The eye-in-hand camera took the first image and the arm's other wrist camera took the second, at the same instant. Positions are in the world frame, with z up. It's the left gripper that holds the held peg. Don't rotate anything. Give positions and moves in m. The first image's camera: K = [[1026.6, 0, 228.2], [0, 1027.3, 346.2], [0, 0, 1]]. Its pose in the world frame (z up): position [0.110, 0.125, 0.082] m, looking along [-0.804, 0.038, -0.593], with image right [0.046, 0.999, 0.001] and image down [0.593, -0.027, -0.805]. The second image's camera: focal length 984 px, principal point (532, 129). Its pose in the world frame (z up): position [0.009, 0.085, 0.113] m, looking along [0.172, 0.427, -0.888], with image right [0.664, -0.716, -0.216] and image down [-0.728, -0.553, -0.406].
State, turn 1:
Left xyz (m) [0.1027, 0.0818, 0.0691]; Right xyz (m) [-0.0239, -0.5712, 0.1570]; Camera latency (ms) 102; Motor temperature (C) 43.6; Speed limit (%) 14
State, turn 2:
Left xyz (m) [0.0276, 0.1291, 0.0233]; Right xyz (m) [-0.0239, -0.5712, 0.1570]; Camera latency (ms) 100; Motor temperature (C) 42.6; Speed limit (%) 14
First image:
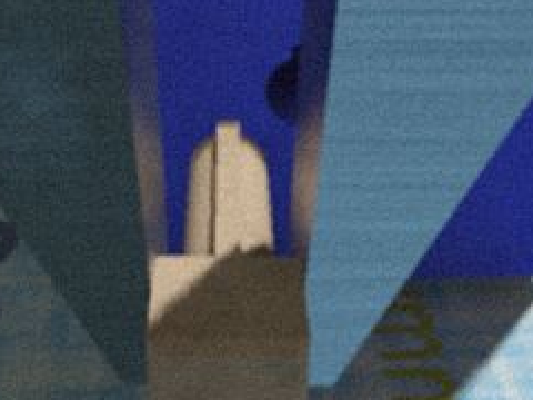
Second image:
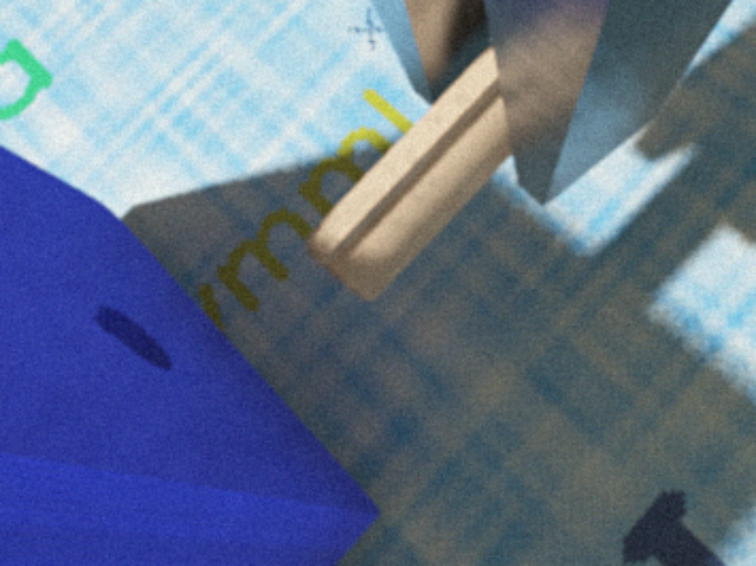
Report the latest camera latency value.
100 ms

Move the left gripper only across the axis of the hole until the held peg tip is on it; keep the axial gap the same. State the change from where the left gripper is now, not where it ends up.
[0.0001, 0.0099, 0.0019]

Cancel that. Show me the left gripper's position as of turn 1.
[0.1027, 0.0818, 0.0691]
